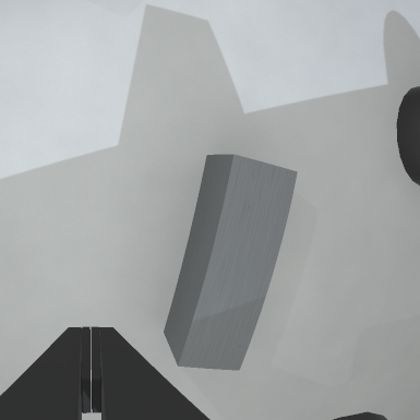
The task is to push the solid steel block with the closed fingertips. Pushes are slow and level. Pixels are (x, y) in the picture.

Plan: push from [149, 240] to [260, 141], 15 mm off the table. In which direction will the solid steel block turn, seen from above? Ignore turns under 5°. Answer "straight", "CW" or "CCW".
CW
